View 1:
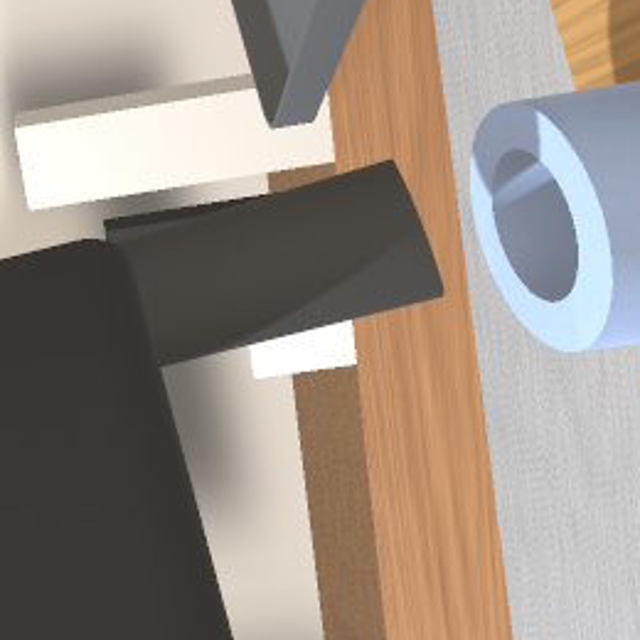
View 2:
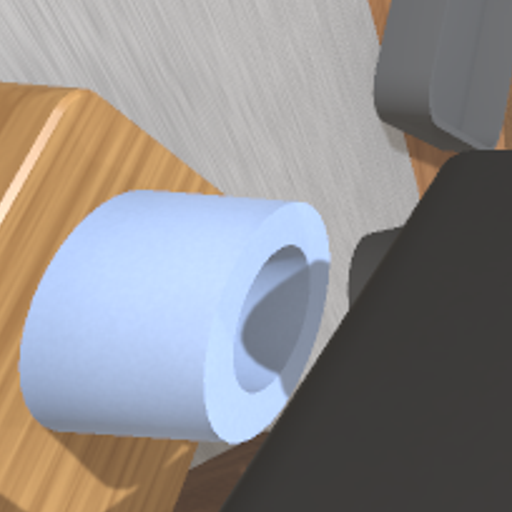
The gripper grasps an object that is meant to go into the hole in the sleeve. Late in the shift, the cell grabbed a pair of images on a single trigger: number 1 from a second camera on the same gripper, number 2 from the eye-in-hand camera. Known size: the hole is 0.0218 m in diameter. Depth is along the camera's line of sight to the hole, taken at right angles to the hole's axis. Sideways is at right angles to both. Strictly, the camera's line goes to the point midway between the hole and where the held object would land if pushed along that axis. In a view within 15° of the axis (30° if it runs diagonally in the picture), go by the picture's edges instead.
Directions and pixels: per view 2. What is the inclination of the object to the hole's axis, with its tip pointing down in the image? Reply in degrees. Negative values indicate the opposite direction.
17

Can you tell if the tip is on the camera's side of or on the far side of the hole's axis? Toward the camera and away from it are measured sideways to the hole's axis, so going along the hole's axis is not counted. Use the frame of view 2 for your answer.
Far side

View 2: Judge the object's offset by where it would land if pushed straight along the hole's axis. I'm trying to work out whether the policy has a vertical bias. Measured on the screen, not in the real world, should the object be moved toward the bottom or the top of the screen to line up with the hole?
Bottom

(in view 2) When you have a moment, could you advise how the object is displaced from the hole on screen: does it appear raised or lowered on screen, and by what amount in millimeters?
Raised, 3.8 mm
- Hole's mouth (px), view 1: (531, 224)
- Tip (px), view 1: (416, 226)
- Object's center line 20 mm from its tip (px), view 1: (282, 263)
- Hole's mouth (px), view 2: (274, 317)
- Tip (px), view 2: (377, 299)
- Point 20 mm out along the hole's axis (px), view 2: (404, 326)
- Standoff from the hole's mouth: 13.9 mm
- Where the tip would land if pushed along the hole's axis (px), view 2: (290, 292)
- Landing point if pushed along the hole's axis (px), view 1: (512, 211)

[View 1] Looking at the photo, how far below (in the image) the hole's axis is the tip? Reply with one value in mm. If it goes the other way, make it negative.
-2.2
